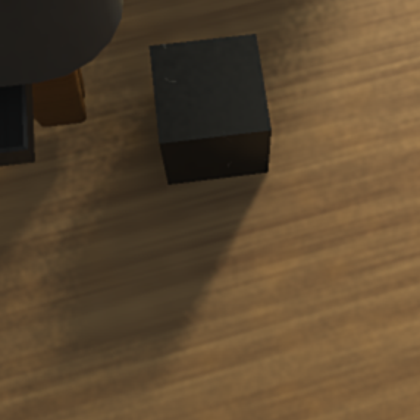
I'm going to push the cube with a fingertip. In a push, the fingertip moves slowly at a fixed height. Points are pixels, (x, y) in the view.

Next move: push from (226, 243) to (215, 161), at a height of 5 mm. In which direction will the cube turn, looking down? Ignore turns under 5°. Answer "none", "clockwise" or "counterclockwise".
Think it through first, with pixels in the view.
In the view, it goes mostly up.
The center of mass is at (210, 111). Projected to the push's height, it's at (211, 125).
The push's line passes through the center of mass.
Pushing up, through the center of mass, slides it with almost no turn.
Answer: none
